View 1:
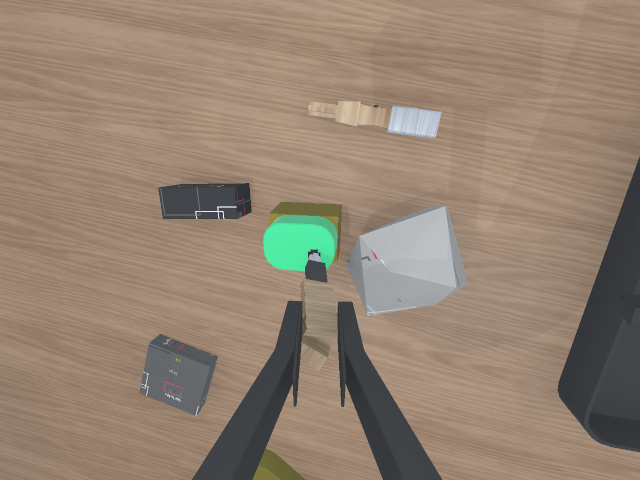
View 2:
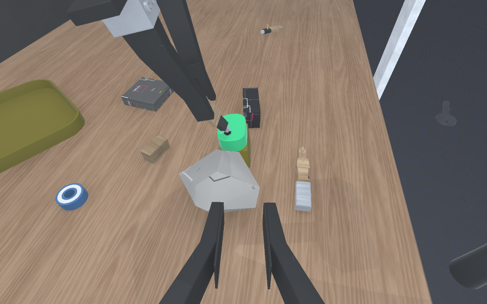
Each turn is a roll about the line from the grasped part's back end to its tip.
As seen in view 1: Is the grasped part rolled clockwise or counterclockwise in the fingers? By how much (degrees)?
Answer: 19° clockwise
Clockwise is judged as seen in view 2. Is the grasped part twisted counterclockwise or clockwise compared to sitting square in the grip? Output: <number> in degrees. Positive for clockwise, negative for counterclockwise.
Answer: +19
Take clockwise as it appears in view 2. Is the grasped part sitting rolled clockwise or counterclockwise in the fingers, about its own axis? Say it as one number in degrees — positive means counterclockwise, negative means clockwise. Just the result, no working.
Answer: -19
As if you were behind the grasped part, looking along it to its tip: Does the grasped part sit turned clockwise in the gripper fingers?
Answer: Yes
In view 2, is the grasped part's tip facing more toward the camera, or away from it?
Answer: Away
